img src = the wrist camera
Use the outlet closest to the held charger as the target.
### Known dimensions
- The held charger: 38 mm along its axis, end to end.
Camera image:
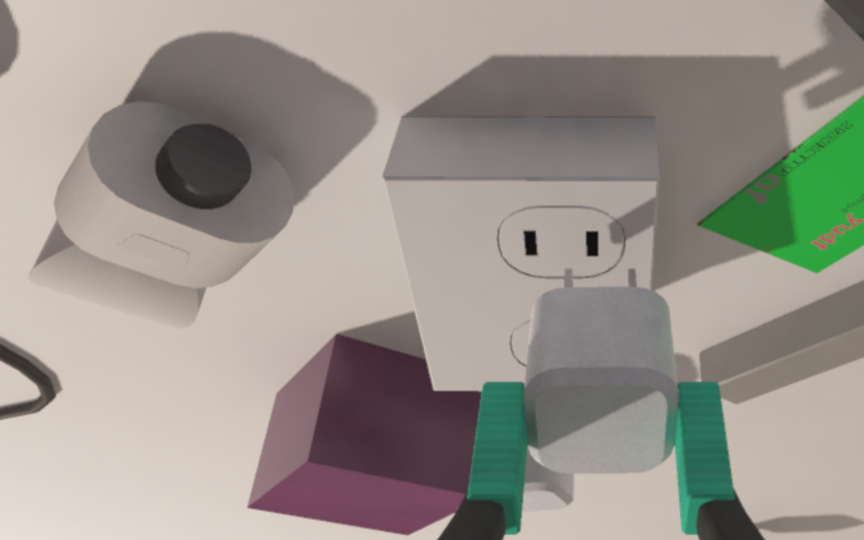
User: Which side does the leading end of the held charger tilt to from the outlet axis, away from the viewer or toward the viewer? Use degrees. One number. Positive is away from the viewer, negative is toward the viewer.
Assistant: 6
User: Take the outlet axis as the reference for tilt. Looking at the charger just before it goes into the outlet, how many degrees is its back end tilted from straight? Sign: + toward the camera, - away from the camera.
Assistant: +6°
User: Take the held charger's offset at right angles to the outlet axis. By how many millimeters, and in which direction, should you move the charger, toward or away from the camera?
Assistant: 3.6 mm toward the camera
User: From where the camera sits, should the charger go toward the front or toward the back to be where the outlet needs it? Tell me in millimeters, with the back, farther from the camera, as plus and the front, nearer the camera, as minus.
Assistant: -3.6 mm
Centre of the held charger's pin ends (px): [600, 279]
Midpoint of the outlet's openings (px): [561, 243]
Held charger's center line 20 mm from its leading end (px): [600, 351]
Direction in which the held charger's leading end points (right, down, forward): [-0.01, -0.60, 0.80]
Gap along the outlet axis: 6.2 mm
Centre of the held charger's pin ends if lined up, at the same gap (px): [560, 265]
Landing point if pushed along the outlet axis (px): [600, 257]
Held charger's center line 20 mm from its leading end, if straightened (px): [599, 358]
